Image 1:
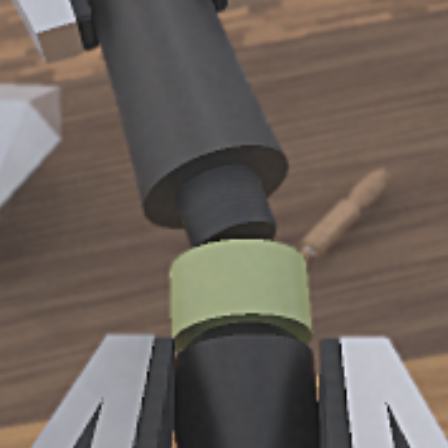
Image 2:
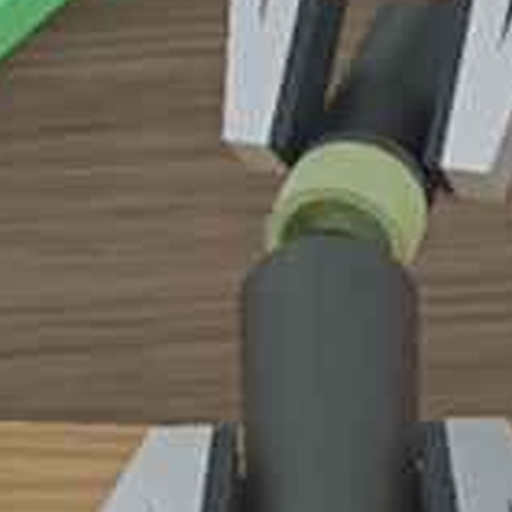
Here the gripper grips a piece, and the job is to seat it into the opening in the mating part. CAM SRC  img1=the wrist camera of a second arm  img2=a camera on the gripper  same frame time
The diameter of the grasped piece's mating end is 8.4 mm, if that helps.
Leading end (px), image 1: [236, 243]
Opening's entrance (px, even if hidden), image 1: [238, 269]
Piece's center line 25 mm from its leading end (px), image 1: [160, 34]
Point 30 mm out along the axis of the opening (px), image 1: [222, 7]
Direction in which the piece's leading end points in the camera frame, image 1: [0.33, 0.84, -0.43]
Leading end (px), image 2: [327, 268]
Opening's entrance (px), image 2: [335, 249]
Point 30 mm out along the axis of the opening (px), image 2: [228, 491]
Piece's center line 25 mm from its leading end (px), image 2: [330, 469]
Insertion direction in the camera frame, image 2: [0.26, -0.59, 0.77]
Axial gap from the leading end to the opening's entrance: 0.3 cm
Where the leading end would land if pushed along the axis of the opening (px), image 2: [335, 250]
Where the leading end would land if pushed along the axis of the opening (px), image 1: [238, 269]
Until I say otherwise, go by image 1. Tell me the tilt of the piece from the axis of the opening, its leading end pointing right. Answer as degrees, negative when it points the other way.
15
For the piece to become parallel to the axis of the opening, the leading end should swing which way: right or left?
Left
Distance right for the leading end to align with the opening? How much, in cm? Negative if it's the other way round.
0.0
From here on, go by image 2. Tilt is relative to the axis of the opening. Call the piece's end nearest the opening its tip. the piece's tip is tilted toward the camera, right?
no
